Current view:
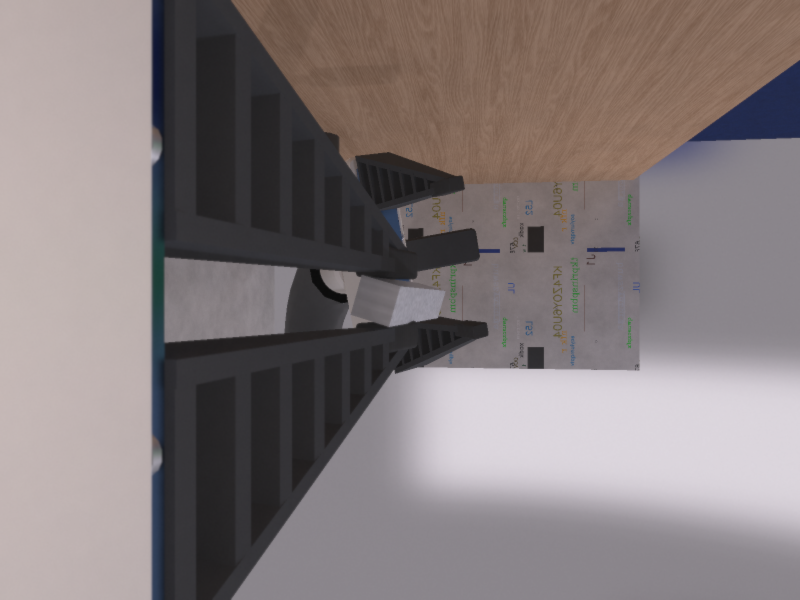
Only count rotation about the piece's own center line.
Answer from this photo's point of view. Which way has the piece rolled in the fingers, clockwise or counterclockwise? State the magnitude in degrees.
Clockwise, 16°
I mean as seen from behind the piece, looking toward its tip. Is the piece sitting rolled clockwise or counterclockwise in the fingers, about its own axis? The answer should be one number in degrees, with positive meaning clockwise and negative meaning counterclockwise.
16
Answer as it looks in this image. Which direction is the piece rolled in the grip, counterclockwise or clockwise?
Clockwise
